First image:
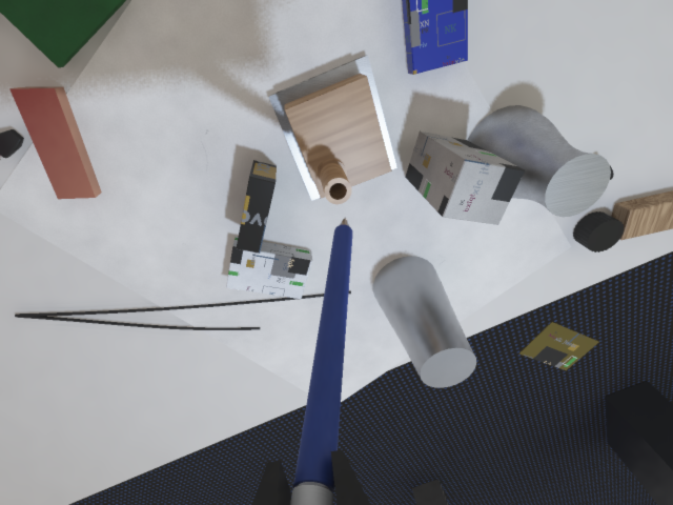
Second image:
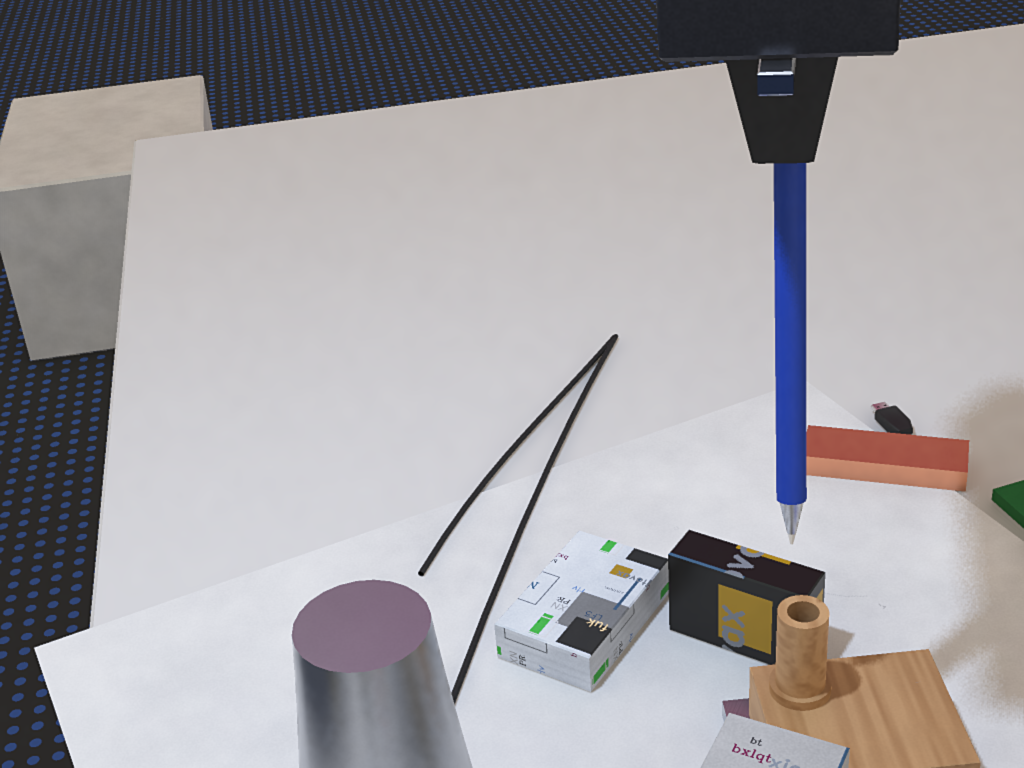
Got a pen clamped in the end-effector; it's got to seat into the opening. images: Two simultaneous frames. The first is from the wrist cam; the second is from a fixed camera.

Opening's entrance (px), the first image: (338, 191)
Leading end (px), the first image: (345, 217)
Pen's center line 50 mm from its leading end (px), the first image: (338, 274)
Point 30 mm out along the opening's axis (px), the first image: (345, 211)
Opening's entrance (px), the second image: (803, 611)
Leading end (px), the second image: (791, 544)
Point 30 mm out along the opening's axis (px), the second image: (806, 539)
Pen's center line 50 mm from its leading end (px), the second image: (791, 398)
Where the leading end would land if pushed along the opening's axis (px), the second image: (789, 610)
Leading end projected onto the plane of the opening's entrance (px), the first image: (338, 198)
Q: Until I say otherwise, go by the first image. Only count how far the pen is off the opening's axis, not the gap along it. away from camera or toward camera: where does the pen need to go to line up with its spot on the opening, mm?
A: toward camera, 4.4 mm
